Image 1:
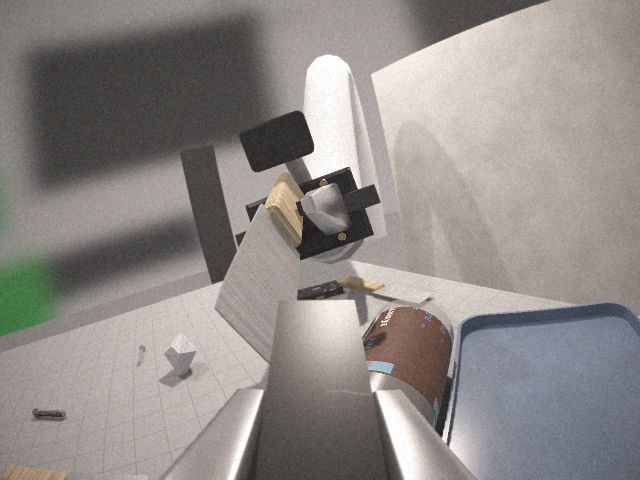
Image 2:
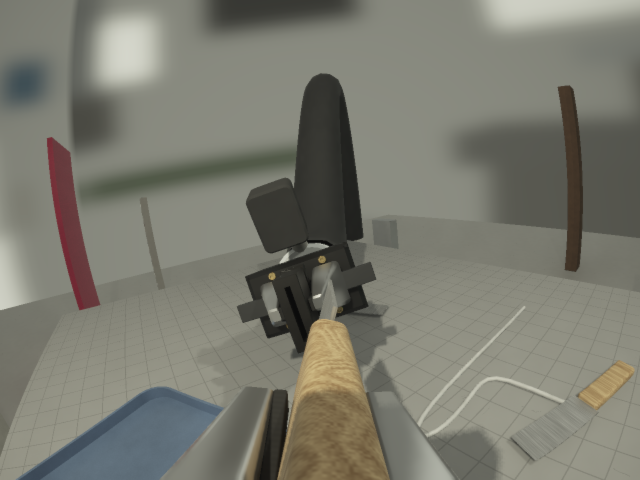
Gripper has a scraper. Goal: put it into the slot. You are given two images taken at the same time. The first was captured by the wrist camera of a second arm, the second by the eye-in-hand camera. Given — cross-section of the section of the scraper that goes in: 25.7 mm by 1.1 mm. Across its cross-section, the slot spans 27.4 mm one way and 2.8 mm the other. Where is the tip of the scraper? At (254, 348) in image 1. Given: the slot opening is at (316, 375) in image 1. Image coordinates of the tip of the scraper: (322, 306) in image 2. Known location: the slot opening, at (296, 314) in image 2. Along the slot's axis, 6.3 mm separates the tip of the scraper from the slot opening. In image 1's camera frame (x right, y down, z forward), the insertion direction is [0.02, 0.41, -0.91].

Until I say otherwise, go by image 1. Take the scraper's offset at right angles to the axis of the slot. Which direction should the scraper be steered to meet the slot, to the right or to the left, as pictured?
It should be steered to the right.
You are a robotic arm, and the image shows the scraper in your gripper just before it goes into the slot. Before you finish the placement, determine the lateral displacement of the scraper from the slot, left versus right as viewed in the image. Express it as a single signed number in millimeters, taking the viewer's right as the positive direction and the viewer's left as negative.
-13.1 mm
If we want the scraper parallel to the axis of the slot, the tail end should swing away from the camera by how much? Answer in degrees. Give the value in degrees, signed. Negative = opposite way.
0.0
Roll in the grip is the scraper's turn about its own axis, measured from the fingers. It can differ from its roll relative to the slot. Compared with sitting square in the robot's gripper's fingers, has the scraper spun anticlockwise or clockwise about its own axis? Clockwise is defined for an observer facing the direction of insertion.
Clockwise
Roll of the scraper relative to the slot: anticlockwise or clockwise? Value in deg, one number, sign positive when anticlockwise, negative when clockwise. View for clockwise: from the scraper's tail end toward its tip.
-32.8
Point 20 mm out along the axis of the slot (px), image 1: (315, 313)
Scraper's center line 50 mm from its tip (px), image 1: (276, 246)
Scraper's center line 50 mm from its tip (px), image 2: (322, 339)
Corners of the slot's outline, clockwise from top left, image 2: (284, 287), (289, 285), (309, 340), (303, 342)
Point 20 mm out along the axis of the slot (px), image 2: (292, 325)
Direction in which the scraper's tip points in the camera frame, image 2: [0.01, 0.02, 1.00]
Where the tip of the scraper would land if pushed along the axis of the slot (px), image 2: (322, 303)
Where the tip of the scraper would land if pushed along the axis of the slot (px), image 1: (249, 370)
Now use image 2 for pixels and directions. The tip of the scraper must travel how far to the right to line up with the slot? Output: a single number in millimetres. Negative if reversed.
-12.0
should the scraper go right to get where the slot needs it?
no
